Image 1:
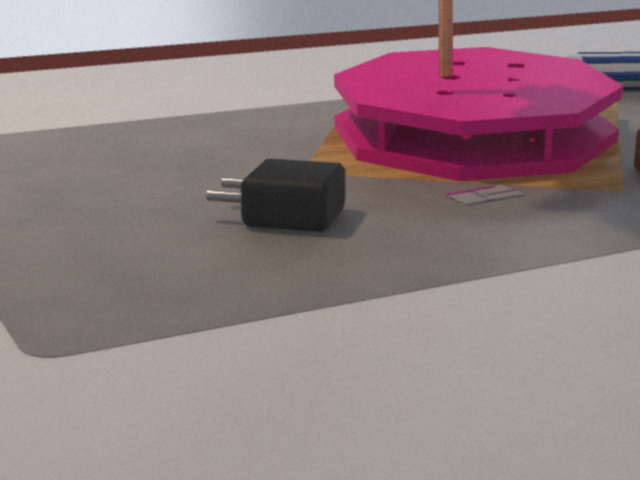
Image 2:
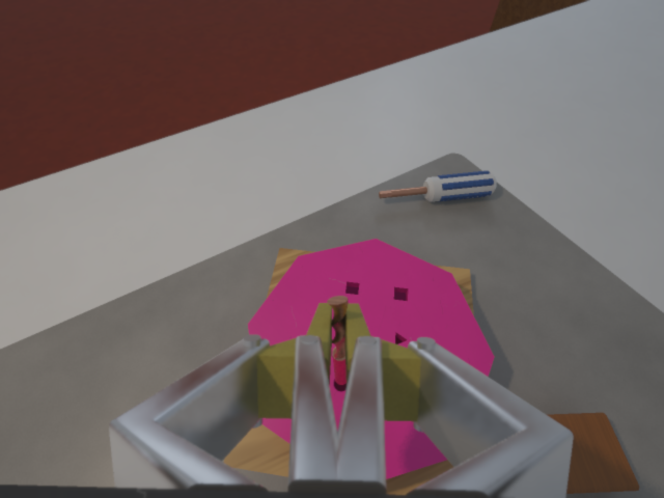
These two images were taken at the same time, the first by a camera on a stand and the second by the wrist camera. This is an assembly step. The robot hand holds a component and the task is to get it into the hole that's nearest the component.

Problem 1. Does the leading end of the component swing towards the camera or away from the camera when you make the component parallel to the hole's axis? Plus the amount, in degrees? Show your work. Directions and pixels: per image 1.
If it were straight, the component would be seen about 75° from end-on
It's seen about 80° from end-on
Its tail end leans 80 - 75 = 5° away from the camera, so its leading end points towards the camera
Answer: 5° away

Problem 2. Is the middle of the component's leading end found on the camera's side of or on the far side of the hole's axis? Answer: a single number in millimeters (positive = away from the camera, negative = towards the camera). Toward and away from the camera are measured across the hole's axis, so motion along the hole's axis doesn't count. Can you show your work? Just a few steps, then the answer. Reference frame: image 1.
Leading end at (445, 76), hole at (445, 92)
Gap along the axis ≈ 7.4 mm
Pushed straight in, it lands at (445, 91)
Its miss has a component of 0.6 px away from the camera
Scale that way ≈ 0.57 px/mm
Offset = 0.6 / 0.57 = 1.1 mm
Answer: 1.1
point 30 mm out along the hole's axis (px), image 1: (446, 29)
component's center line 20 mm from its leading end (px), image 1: (445, 33)
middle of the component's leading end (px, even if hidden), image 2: (341, 378)
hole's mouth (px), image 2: (341, 383)
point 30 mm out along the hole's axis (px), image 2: (341, 370)
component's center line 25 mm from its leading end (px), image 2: (340, 362)
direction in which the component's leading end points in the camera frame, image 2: [0.04, 0.60, 0.80]
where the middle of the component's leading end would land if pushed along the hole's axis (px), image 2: (341, 381)

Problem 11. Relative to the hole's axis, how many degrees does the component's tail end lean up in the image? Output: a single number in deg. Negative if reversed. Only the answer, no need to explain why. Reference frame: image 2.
4

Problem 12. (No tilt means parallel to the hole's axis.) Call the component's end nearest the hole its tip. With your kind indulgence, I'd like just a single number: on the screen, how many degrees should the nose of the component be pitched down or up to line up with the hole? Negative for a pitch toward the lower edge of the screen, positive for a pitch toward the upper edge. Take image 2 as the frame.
+4°
